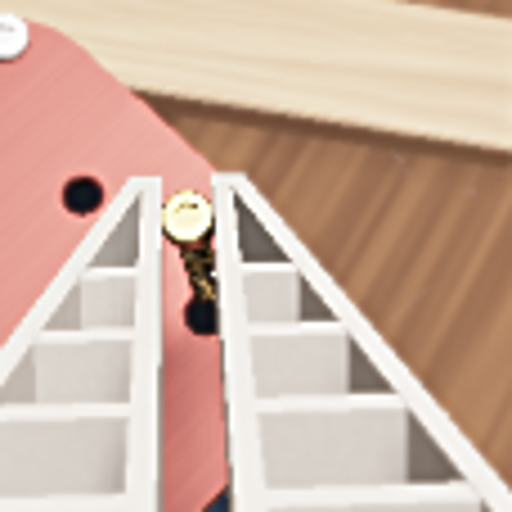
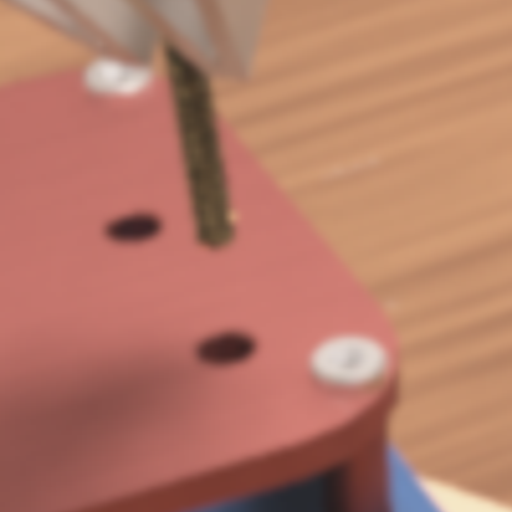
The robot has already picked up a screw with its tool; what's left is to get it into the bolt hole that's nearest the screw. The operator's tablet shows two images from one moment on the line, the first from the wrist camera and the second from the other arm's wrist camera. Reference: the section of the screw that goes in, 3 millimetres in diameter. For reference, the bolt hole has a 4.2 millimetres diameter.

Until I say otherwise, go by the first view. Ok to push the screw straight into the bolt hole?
Not yet. Tilt the screw's rear end 4 deg right, pivoting on its leading end. Then push it straight in.
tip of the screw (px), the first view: (205, 288)
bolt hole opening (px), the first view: (205, 314)
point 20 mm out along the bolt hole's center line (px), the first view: (205, 253)
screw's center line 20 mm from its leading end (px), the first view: (188, 221)
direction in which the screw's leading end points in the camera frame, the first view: [0.07, 0.45, 0.89]
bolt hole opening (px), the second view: (225, 346)
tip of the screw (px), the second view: (216, 240)
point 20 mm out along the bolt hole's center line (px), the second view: (204, 105)
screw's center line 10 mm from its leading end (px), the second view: (195, 115)
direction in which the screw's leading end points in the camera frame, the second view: [0.17, 0.78, 0.60]
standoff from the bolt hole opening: 9.1 mm
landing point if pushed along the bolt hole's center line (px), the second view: (225, 346)
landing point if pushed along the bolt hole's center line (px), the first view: (205, 314)
